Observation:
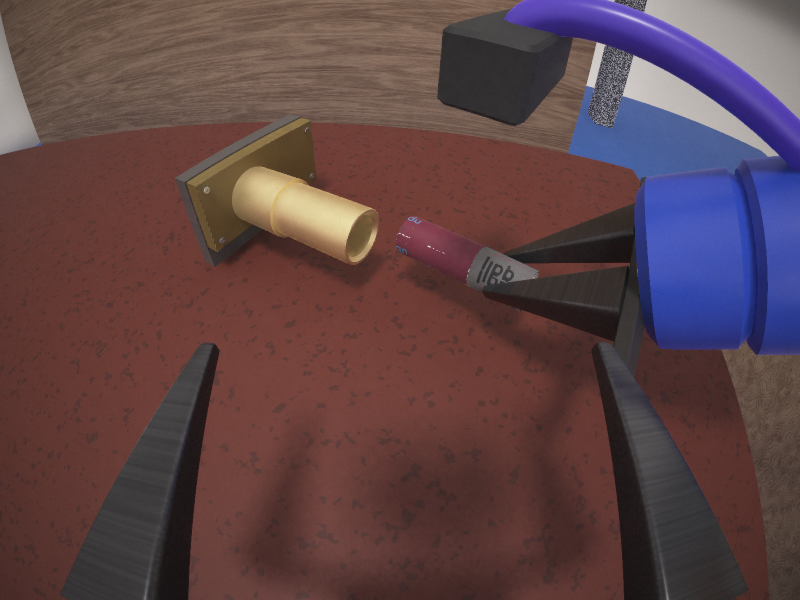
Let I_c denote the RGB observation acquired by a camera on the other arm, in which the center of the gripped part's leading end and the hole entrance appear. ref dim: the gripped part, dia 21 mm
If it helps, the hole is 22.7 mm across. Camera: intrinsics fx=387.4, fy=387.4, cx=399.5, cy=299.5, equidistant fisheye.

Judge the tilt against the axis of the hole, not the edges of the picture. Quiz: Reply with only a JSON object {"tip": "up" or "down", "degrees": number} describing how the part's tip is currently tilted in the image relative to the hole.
{"tip": "up", "degrees": 2}

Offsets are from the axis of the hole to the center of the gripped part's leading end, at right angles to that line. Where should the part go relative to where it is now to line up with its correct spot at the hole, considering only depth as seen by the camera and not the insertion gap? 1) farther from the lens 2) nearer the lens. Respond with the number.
2

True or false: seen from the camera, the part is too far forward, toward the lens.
False

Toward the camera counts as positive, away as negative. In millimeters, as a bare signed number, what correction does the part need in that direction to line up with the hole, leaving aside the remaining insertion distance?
15.9

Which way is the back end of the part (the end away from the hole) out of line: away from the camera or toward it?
Toward it

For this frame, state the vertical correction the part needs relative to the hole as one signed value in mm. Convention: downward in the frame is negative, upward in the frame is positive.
-10.0 mm
